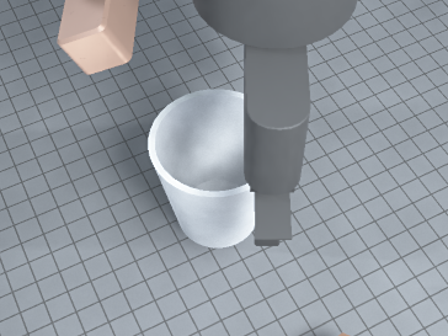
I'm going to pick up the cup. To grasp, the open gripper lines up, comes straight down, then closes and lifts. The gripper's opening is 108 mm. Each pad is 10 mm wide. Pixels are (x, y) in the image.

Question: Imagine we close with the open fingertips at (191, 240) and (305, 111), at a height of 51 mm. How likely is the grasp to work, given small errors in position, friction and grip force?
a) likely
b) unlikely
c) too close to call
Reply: c
